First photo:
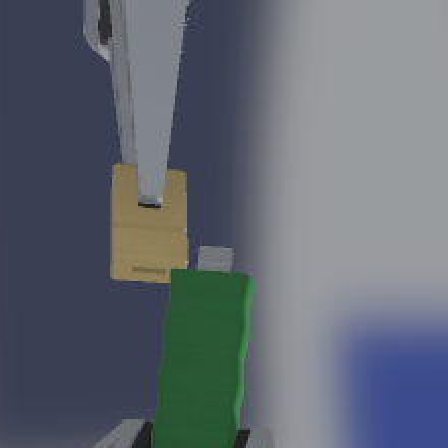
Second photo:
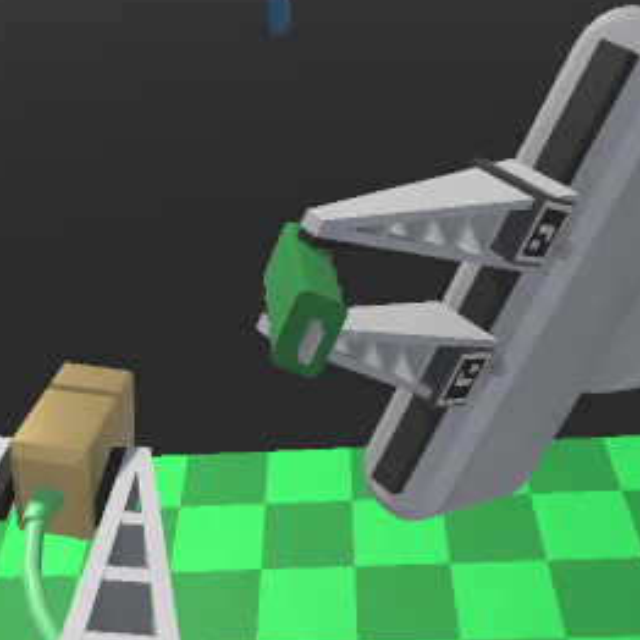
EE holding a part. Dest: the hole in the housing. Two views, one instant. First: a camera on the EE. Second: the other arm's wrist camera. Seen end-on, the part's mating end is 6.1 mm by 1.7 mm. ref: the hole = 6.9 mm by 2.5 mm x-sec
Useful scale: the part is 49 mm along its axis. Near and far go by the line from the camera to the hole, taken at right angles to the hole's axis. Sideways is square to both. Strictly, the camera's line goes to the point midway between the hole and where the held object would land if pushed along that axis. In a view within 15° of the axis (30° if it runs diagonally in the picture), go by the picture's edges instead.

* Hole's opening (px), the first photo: (148, 270)
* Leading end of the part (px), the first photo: (216, 248)
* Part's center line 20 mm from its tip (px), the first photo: (205, 355)
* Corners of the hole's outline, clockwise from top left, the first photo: (132, 266), (165, 269), (164, 274), (132, 272)
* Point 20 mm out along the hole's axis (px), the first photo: (149, 355)
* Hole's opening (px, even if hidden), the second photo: (100, 408)
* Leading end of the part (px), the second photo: (311, 348)
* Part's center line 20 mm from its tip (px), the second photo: (303, 305)
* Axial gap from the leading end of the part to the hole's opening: 11.5 mm
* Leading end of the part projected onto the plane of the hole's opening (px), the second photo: (302, 383)
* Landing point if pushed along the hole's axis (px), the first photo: (214, 194)
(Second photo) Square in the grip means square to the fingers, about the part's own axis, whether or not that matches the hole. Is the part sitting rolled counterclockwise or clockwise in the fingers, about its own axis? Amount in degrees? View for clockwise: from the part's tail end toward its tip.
0°
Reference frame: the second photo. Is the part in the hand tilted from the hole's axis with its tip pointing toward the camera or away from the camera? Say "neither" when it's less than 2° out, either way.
Toward
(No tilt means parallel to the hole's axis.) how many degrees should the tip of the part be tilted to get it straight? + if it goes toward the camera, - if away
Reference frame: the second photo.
-9°
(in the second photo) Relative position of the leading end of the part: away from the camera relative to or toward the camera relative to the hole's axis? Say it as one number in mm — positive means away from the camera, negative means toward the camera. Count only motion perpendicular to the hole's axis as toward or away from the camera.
-18.9
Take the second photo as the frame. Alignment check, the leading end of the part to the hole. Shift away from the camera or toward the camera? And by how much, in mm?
Away, 18.9 mm
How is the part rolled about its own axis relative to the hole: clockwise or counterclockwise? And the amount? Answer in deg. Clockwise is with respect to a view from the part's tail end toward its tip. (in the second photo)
Counterclockwise, 19°
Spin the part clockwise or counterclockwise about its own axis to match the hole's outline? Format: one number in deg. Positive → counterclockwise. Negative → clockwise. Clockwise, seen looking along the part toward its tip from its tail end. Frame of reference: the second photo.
-19
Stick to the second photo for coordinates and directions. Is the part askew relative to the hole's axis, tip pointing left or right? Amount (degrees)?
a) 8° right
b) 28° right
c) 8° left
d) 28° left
a
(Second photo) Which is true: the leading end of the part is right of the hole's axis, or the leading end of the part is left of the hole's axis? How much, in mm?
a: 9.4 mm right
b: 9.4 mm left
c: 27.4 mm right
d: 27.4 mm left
c
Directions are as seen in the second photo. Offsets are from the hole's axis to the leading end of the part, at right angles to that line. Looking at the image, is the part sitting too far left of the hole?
No
